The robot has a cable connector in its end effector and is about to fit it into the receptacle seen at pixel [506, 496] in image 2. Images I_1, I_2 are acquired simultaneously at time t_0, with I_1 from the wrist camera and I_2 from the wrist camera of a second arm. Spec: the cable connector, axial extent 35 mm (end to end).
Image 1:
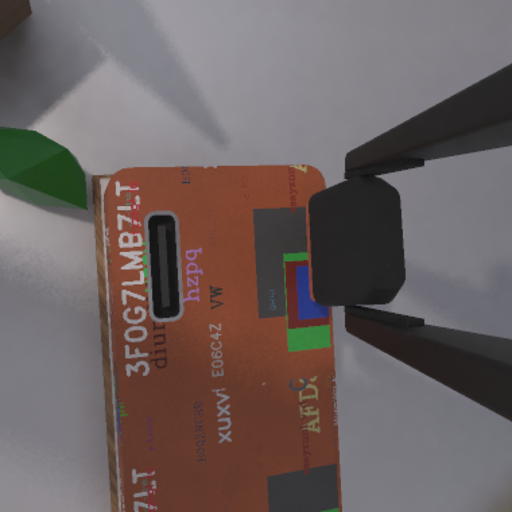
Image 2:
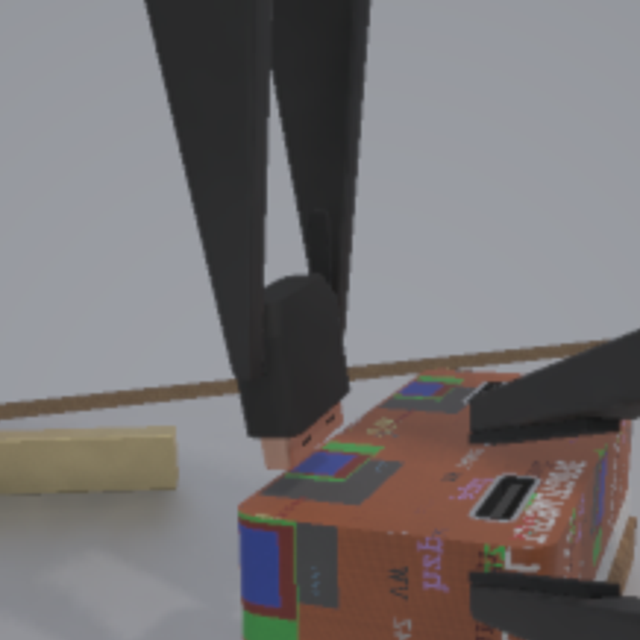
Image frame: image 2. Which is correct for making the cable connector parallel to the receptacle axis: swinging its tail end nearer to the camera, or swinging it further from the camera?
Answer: further

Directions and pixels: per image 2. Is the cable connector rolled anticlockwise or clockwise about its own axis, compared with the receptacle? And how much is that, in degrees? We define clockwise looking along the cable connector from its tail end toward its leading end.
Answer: clockwise, 3°

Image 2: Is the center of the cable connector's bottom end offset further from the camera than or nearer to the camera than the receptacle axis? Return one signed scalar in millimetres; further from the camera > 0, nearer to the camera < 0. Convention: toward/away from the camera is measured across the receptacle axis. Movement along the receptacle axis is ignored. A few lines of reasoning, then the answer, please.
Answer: Leading end at (306, 444), receptacle at (506, 496)
Gap along the axis ≈ 8.1 mm
Pushed straight in, it lands at (307, 479)
Its miss has a component of 16.0 px further from the camera
Scale that way ≈ 1.41 px/mm
Offset = 16.0 / 1.41 = 11.3 mm
Answer: 11.3

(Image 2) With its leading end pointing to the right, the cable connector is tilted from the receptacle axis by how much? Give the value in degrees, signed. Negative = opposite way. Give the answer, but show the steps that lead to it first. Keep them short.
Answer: Leading end at (306, 444)
30 mm back along its center line: (284, 312)
If it were straight, that would be at (303, 308)
The difference has a component of 18.6 px to the left
At about 4.69 px/mm, that's 18.6 / 4.69 = 4.0 mm
Its tail end leans asin(4.0 / 30) = 8° that way, so its leading end points to the right
Answer: 8

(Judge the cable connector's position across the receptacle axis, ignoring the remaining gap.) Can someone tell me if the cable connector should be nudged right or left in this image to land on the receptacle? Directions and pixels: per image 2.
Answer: It should be nudged right.
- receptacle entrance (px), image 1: (164, 266)
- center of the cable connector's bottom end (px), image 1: (318, 251)
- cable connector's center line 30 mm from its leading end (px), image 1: (374, 239)
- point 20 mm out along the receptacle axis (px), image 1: (174, 269)
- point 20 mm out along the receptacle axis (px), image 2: (510, 404)
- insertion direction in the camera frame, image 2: [0.01, 0.95, 0.33]
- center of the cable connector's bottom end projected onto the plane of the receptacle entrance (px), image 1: (308, 251)

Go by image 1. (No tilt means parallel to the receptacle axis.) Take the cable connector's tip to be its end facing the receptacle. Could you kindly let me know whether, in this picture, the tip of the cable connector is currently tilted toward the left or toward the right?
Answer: The tip is tilted toward the left.

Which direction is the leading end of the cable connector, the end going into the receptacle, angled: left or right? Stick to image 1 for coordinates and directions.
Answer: left
